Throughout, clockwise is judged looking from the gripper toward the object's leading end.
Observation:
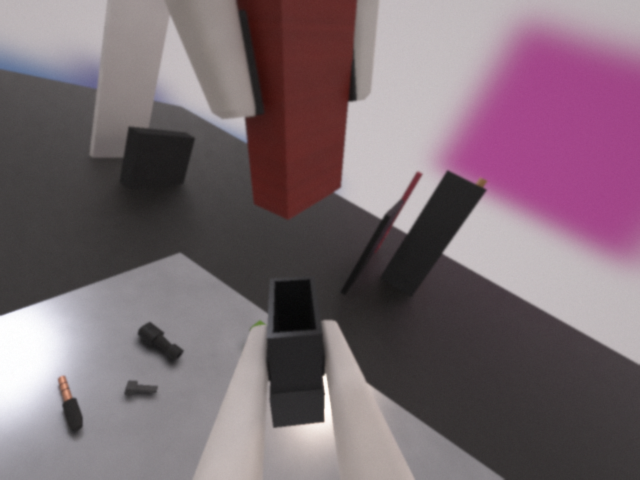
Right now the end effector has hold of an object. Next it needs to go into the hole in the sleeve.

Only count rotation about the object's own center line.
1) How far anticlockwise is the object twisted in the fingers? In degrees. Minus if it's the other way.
13.0
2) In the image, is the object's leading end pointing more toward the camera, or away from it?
away
